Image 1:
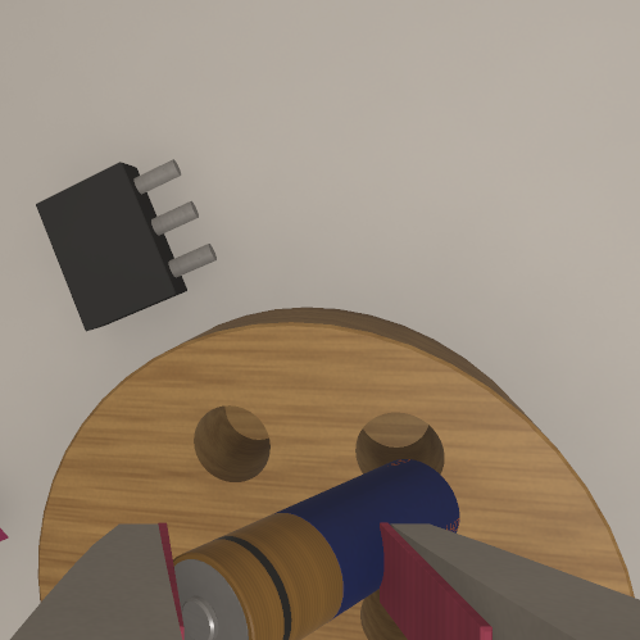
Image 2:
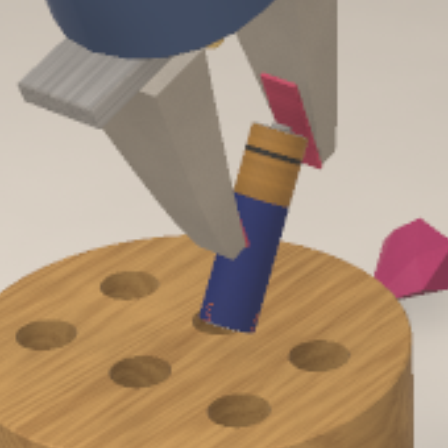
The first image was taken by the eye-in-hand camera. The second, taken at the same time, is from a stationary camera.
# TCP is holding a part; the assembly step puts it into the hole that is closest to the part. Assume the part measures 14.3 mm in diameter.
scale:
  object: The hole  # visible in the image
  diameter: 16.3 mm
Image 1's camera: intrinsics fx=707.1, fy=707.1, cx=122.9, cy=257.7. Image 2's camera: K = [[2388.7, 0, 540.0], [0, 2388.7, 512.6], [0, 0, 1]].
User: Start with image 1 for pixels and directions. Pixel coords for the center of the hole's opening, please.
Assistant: (399, 453)
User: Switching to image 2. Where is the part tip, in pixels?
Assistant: (226, 325)
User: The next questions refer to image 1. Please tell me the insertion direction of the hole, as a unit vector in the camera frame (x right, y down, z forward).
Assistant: [0.33, -0.02, 0.94]
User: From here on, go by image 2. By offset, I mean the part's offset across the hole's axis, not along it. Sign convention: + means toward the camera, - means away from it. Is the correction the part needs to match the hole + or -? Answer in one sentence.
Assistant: The correction is -.
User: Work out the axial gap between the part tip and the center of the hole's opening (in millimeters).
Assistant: 25
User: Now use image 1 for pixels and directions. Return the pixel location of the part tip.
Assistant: (416, 503)
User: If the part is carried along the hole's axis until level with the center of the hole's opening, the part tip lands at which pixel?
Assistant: (408, 458)
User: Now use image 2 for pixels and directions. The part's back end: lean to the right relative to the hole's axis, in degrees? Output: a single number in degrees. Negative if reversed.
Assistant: 19
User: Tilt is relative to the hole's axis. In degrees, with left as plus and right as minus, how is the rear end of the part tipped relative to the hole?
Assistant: -19°
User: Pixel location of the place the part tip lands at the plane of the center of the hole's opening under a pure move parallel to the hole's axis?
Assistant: (232, 412)
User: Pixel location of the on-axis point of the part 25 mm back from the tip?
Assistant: (253, 228)
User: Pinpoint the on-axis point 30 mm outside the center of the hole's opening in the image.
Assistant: (232, 307)
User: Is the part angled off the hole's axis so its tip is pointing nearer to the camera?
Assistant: yes
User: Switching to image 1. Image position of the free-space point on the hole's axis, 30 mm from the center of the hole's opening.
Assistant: (406, 507)
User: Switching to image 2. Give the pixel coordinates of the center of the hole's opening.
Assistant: (238, 410)
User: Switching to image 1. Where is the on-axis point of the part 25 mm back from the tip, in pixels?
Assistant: (327, 550)
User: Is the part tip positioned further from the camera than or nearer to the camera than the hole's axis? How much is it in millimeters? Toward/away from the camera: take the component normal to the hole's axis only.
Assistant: 1 mm further
